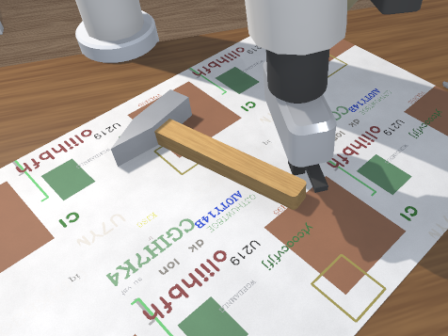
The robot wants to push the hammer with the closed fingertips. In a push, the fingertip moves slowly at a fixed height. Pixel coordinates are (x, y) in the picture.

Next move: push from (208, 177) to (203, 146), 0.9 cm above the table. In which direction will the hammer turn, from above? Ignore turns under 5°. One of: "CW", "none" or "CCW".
CCW
